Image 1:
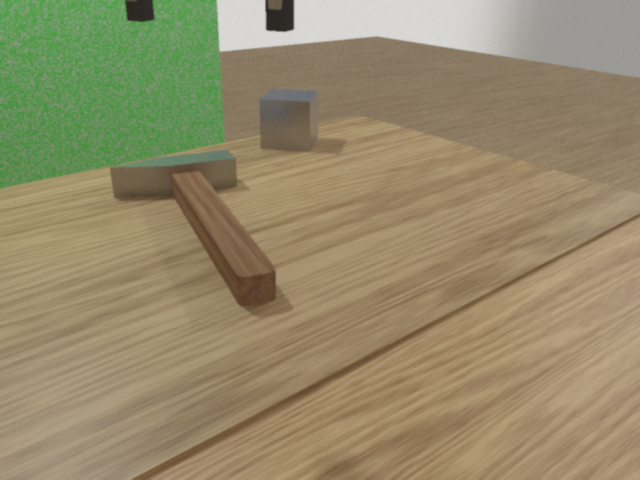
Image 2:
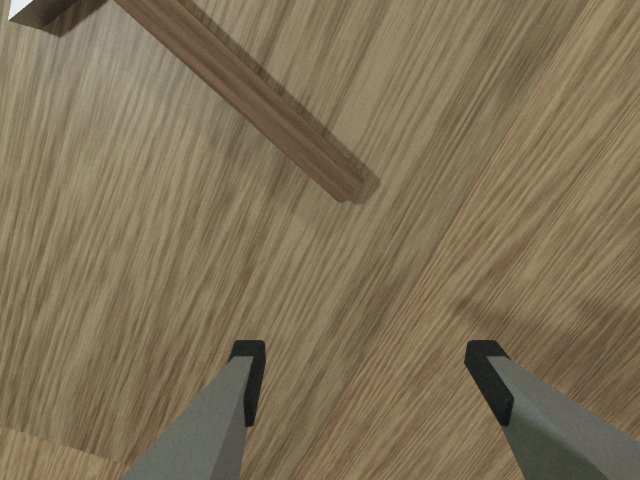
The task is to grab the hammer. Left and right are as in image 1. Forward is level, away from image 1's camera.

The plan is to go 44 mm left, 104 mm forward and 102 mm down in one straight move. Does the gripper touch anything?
No
